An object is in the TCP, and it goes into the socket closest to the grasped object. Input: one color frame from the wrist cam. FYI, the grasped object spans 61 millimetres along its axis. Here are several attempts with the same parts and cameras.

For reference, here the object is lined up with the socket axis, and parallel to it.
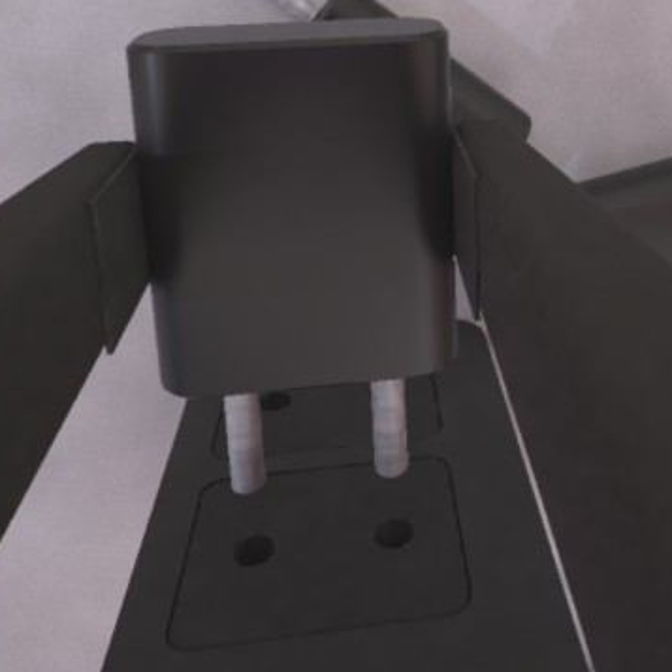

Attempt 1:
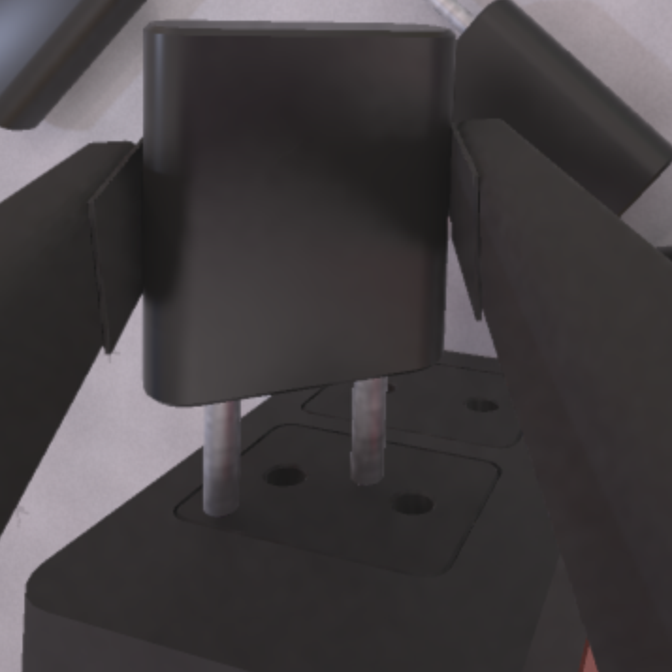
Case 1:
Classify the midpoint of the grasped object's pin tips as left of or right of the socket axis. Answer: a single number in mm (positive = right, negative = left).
-6.7
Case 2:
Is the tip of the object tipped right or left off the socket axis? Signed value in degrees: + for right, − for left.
1.1
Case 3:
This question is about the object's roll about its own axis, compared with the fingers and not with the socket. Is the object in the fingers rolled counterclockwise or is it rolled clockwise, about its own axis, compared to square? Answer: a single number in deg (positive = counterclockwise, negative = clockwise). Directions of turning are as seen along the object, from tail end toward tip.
15.2
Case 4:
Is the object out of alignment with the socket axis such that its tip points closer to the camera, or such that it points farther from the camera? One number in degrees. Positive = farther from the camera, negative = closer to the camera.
5.8
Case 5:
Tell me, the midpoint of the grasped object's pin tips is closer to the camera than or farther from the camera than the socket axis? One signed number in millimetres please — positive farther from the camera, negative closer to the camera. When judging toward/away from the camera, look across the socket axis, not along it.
-4.6
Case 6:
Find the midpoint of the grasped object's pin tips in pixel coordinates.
[296, 493]
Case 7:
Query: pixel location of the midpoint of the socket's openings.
[347, 487]

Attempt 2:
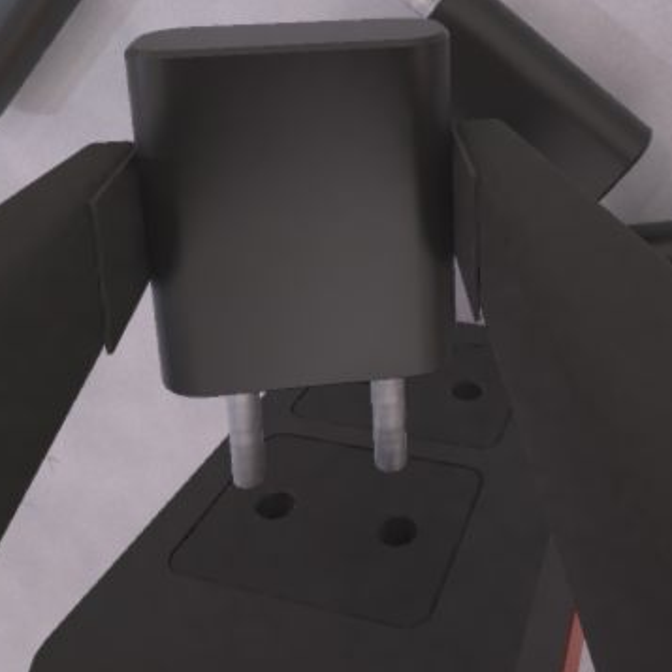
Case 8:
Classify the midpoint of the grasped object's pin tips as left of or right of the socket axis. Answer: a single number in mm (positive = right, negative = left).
-1.5
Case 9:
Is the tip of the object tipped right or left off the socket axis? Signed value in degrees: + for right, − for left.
0.2
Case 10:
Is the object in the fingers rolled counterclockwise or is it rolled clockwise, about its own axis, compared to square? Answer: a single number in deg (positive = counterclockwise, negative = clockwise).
0.0
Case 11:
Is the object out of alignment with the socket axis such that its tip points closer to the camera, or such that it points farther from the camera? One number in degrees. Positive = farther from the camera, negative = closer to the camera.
1.9
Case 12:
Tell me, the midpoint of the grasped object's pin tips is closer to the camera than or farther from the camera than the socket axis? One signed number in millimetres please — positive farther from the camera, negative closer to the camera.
-3.0
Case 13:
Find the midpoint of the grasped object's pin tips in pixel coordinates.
[321, 471]
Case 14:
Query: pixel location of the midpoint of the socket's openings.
[335, 515]

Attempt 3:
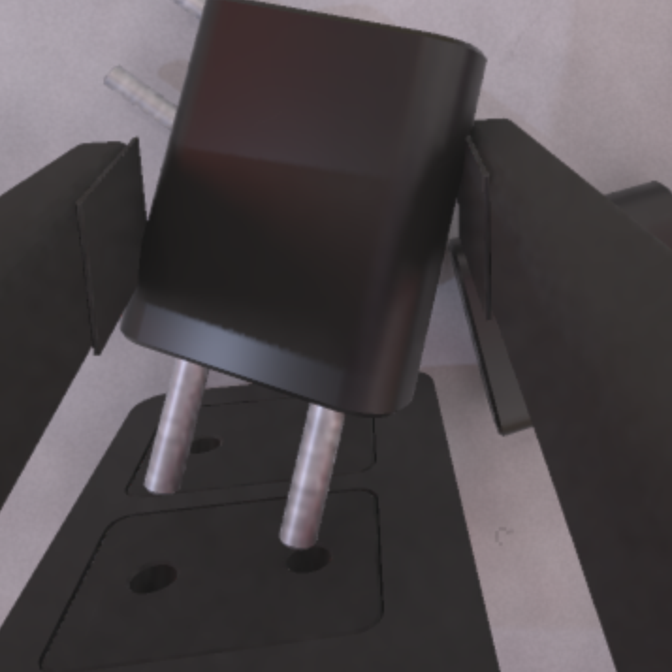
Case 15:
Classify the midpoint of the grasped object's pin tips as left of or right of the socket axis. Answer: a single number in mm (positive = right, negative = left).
-0.2
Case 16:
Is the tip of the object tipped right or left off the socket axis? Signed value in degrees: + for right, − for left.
-16.9
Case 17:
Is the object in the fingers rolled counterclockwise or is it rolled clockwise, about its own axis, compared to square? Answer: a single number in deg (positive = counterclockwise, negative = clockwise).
-23.0
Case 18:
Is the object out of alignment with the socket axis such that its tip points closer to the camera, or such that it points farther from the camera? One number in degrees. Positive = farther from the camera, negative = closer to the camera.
-3.5
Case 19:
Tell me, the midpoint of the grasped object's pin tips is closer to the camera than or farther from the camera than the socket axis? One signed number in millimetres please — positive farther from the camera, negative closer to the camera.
-4.5
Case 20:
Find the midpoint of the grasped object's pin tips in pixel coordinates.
[227, 515]
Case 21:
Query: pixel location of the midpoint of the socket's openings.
[231, 566]

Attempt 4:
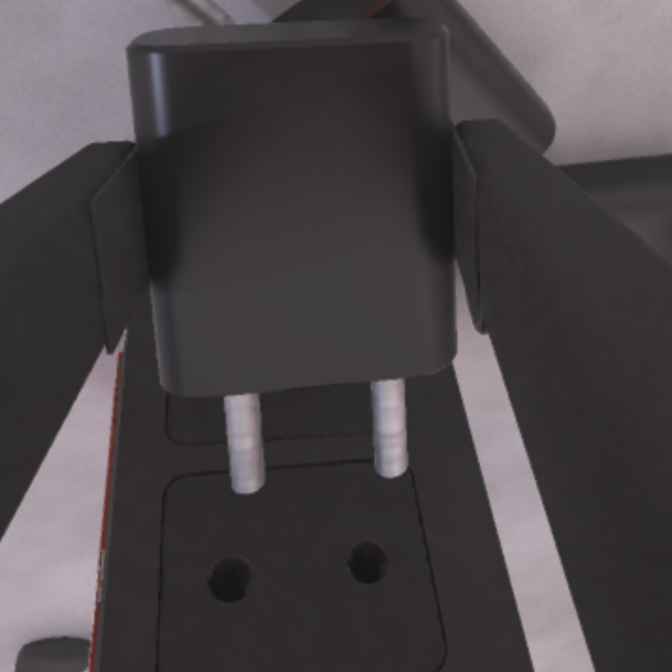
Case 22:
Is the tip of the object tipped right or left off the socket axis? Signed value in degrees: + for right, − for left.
21.2
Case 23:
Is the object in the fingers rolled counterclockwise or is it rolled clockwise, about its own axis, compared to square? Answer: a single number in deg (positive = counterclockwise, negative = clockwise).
0.0
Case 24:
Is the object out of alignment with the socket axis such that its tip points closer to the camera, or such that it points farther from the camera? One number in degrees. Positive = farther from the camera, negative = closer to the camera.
-18.6
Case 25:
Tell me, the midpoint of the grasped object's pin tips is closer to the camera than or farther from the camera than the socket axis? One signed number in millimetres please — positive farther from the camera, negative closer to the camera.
5.1
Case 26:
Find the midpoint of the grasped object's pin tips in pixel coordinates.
[321, 477]
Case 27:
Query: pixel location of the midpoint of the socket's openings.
[301, 569]

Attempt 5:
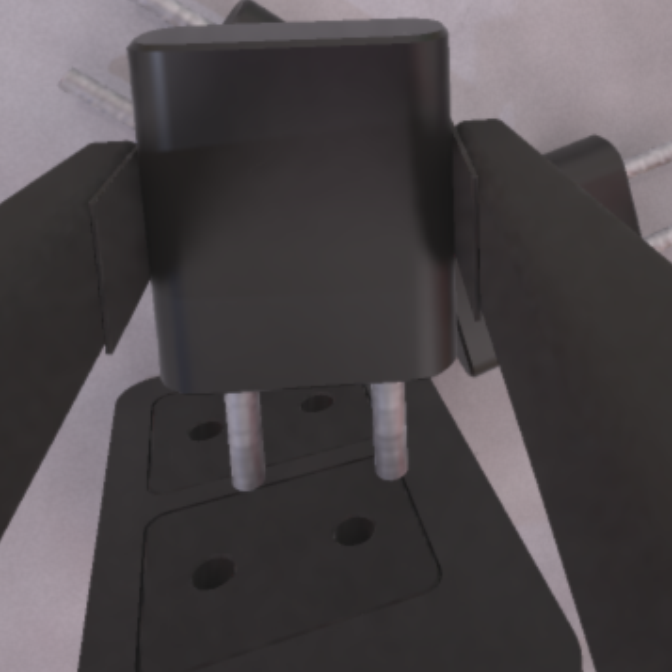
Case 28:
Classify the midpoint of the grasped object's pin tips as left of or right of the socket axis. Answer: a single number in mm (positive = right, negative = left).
5.8
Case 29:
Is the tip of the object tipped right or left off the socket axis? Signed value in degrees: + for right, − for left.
-2.4
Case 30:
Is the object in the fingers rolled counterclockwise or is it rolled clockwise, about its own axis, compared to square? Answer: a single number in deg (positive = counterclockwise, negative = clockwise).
-3.2
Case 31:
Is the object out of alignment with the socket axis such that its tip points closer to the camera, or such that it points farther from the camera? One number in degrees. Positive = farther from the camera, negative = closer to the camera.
2.6
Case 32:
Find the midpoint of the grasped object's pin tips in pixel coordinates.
[321, 477]
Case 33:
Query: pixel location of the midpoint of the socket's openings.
[285, 549]

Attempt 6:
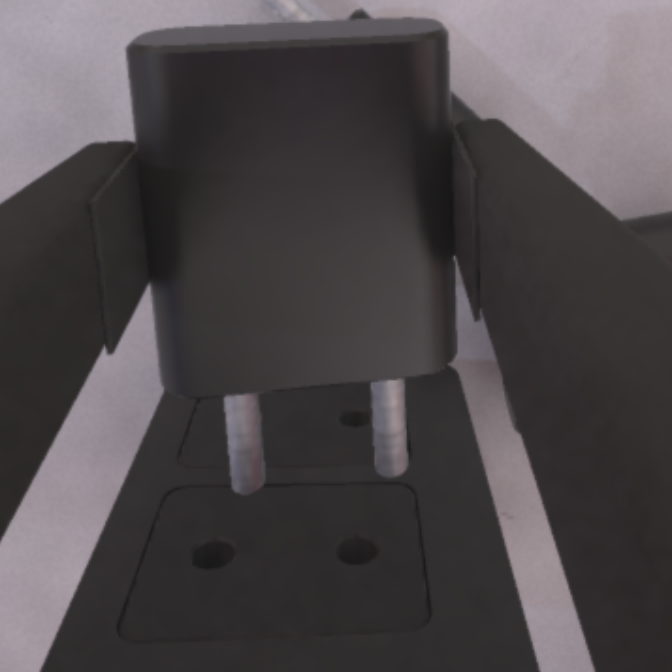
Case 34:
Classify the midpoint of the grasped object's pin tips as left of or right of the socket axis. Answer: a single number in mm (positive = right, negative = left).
4.1
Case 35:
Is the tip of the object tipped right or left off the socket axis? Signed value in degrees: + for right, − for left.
6.1
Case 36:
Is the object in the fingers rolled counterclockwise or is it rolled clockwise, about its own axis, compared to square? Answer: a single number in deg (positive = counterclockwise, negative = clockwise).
0.0
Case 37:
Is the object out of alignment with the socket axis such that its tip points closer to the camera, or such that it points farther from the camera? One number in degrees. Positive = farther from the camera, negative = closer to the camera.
5.2
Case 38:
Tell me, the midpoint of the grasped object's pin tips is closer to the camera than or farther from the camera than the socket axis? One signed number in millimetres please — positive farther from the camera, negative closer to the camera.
0.2
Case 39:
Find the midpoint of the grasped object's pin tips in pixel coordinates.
[321, 477]
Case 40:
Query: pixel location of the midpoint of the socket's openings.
[285, 550]
